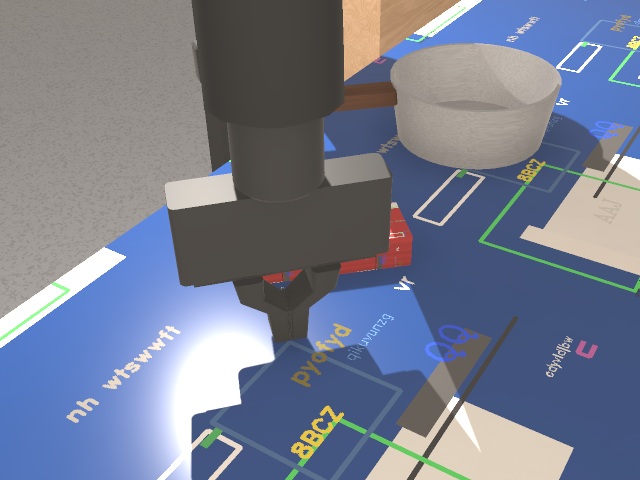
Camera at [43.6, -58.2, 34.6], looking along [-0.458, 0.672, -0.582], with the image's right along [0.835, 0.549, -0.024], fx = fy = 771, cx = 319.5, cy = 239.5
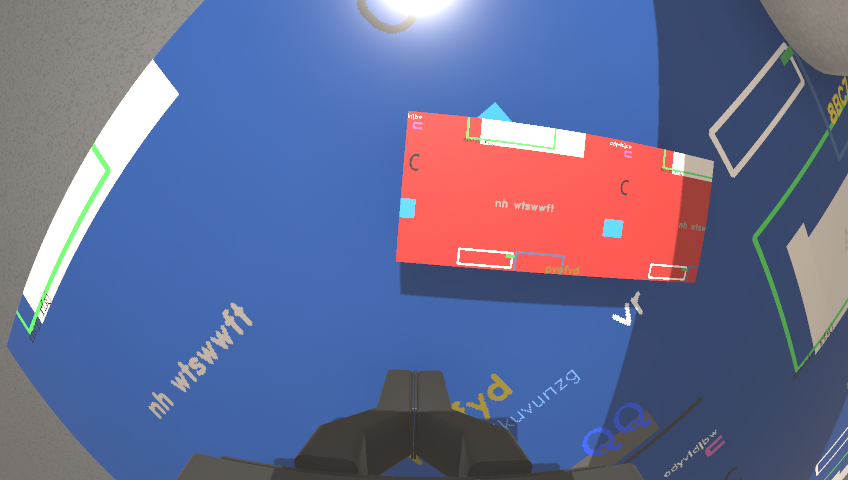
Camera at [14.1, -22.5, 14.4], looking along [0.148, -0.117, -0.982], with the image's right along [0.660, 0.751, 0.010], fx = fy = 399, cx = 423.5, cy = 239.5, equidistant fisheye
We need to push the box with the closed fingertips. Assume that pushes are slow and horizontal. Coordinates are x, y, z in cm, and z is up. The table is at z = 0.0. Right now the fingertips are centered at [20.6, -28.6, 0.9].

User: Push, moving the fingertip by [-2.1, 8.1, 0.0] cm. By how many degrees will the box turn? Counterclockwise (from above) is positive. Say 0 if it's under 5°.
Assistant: 0

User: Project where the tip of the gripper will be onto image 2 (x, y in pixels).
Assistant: [545, 221]

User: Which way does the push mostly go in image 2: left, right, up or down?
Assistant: up

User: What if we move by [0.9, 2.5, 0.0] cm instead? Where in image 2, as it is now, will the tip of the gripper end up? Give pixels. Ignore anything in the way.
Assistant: [478, 373]

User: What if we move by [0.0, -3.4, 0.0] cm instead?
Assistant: [355, 436]

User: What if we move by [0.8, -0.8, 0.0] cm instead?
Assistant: [413, 417]

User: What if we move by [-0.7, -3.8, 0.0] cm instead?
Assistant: [337, 430]
